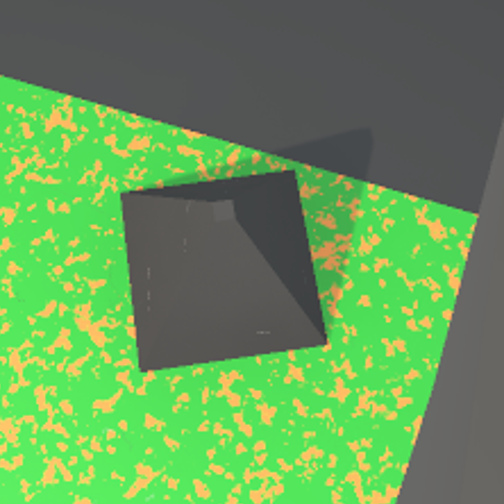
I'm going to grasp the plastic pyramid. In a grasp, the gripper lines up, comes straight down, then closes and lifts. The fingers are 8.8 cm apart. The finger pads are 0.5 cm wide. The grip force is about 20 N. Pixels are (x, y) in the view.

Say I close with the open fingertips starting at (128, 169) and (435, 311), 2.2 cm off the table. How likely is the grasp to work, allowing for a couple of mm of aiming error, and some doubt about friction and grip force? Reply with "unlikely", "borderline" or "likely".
borderline
